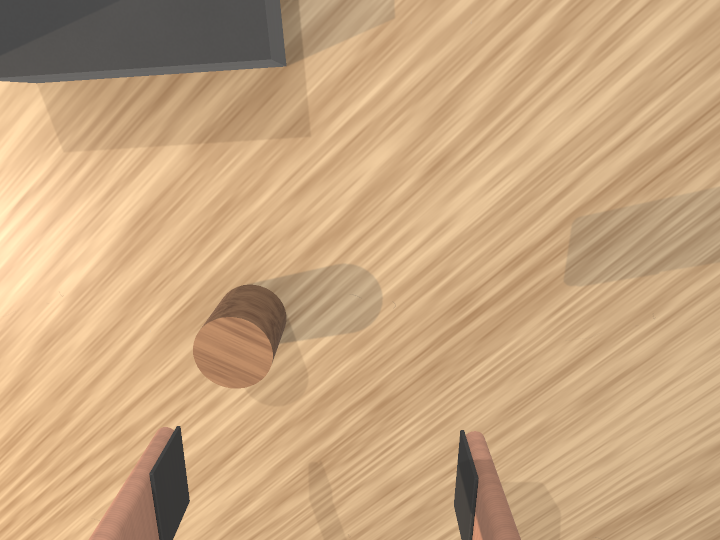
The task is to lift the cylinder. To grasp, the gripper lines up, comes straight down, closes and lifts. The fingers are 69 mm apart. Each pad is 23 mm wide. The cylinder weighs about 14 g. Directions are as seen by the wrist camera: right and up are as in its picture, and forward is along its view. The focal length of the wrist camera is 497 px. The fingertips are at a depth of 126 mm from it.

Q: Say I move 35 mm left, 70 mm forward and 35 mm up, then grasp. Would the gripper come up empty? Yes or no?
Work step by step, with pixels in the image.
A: Open fingertips: (159, 307) and (334, 309)
Their height above the table: 19 mm
Way in: clear.
The fingers overlap it by 15 mm from their tips.
Width at the pads: 29 mm
Once gripped, the pads press on it head-on.
Weight: about 14 g
Center of mass: (243, 333), 8 mm horizontally from the middle of where it's gripped
The pads can hold that.
Answer: No
